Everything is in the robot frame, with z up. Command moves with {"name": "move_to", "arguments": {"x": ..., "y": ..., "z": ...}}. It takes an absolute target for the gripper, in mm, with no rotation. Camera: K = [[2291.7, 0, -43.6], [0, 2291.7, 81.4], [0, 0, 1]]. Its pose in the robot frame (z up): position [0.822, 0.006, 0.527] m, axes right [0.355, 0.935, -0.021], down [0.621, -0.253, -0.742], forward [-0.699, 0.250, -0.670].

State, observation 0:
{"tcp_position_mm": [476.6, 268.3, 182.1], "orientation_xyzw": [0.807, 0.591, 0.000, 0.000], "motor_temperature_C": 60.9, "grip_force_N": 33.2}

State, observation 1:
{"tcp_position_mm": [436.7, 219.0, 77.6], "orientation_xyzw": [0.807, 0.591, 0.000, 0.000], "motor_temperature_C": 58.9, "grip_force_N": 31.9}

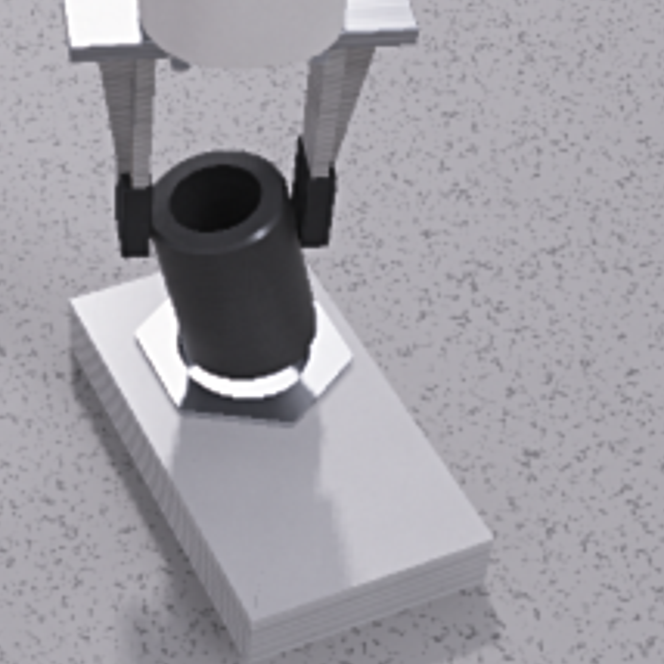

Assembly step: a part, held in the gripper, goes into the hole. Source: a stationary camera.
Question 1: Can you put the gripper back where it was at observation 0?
{"name": "move_to", "arguments": {"x": 476.6, "y": 268.3, "z": 182.1}}
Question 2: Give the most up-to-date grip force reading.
31.9 N
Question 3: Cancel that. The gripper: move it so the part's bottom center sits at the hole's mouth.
{"name": "move_to", "arguments": {"x": 429.3, "y": 221.7, "z": 62.0}}
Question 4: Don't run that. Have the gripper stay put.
{"name": "move_to", "arguments": {"x": 436.7, "y": 219.0, "z": 77.6}}
